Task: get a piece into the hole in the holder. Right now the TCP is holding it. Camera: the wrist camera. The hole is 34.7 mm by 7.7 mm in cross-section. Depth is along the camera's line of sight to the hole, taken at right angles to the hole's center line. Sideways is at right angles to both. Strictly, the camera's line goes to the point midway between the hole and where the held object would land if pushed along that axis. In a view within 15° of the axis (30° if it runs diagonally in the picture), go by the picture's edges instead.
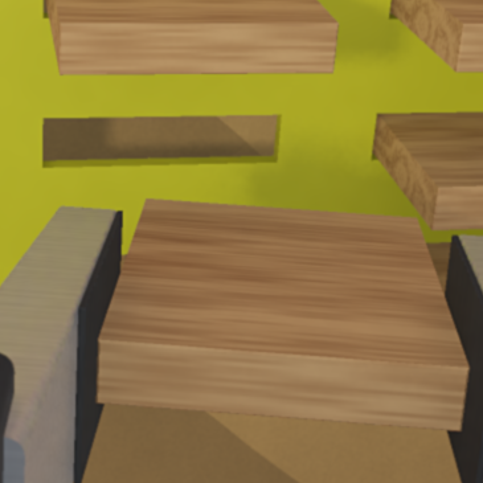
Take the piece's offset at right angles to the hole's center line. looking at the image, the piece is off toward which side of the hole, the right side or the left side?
the right side
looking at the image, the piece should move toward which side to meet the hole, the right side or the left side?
the left side
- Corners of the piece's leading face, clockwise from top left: (146, 197), (416, 217), (411, 265), (144, 245)
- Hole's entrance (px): (163, 141)
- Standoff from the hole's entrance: 29 mm
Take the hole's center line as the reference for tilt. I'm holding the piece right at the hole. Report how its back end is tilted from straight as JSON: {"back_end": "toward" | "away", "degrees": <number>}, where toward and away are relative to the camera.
{"back_end": "toward", "degrees": 13}
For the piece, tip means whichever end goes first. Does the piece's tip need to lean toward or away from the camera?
It needs to lean toward the camera.
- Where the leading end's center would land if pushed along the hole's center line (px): (231, 138)
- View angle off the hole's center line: 25°
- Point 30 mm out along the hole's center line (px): (199, 238)
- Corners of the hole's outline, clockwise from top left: (42, 118), (281, 114), (277, 162), (42, 167)
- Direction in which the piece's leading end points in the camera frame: [0.05, -0.27, 0.96]
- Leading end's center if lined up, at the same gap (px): (198, 236)
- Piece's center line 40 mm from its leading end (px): (280, 384)
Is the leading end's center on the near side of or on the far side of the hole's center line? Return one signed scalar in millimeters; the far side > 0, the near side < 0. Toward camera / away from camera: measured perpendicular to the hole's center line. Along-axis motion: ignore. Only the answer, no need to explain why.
+4
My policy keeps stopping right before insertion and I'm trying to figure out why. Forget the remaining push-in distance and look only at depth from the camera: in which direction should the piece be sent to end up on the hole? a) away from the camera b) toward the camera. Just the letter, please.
b
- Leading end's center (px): (279, 231)
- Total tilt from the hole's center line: 16°
